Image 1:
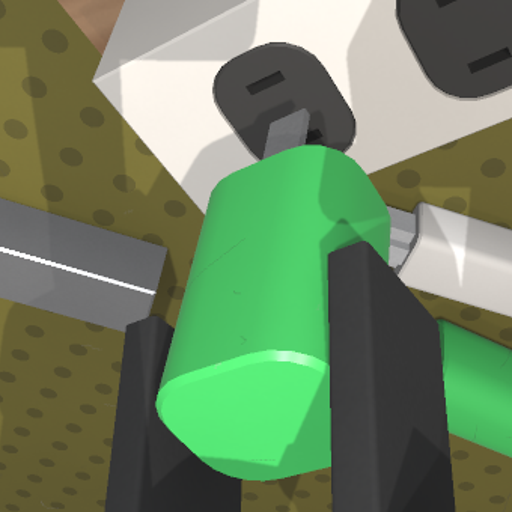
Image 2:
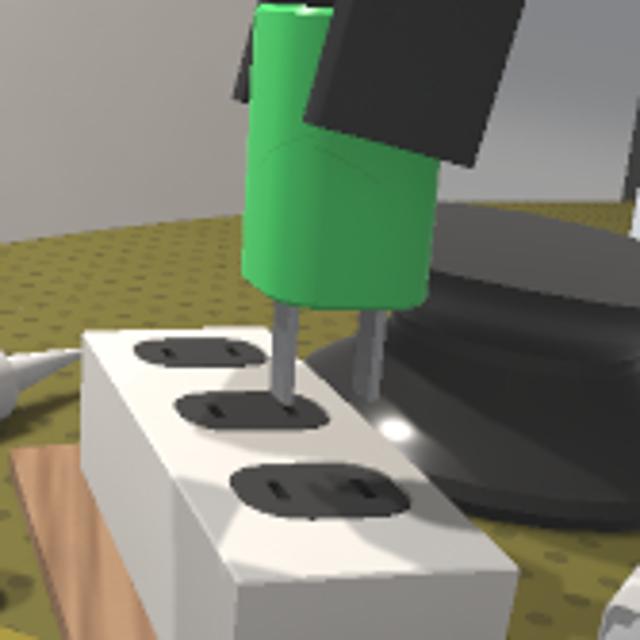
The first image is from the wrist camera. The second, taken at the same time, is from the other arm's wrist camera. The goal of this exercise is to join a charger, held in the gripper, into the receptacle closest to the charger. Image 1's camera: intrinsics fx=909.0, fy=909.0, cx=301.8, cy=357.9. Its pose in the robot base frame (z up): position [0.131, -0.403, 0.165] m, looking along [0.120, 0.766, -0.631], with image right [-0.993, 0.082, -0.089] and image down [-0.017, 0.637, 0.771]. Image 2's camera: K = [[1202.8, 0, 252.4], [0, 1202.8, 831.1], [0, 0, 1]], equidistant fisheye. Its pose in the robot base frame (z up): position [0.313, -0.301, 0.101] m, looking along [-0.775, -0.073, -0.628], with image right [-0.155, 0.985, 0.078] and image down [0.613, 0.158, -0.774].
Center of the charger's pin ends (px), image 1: (310, 148)
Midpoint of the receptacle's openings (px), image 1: (285, 112)
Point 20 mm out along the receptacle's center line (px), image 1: (272, 188)
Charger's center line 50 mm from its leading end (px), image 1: (271, 391)
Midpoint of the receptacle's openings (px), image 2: (321, 489)
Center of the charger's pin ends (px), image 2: (323, 397)
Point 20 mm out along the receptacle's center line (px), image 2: (336, 356)
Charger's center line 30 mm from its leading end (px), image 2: (339, 192)
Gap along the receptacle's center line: 12.0 mm
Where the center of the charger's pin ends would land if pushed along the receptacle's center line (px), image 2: (314, 474)
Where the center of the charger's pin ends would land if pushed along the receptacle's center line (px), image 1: (316, 103)
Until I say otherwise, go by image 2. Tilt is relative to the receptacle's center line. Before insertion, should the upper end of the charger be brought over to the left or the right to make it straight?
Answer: right
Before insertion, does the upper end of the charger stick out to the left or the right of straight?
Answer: left
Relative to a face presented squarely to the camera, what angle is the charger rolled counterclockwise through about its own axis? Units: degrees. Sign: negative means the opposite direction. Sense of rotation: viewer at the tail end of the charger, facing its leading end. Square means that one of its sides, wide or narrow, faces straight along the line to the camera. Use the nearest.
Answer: 21
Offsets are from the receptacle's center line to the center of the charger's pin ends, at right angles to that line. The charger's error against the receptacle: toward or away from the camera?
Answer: Away
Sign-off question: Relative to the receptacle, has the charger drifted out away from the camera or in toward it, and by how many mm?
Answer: Out away from the camera, 5.6 mm
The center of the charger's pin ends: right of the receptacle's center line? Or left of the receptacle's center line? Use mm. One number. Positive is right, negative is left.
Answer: -1.2
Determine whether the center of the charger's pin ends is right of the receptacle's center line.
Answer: No
